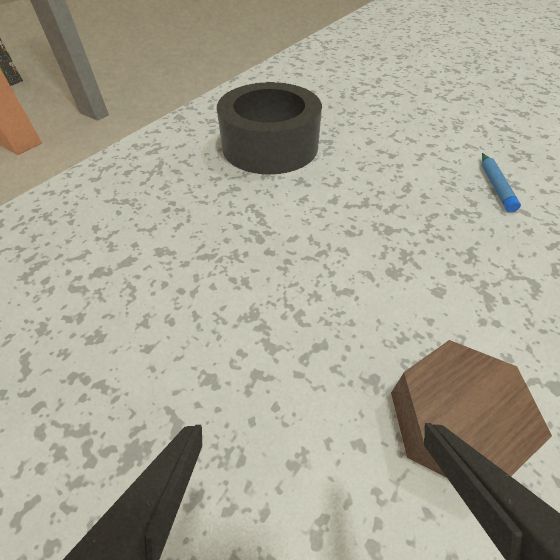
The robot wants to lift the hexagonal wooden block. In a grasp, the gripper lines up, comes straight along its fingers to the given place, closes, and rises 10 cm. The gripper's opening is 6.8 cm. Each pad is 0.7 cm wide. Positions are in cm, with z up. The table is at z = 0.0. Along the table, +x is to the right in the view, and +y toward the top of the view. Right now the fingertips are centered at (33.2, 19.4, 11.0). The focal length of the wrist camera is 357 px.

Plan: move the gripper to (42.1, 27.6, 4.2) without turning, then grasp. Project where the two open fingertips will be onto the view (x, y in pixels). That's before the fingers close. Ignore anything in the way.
(387, 323) and (500, 323)

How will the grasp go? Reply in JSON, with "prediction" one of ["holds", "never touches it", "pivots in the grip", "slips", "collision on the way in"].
{"prediction": "never touches it"}
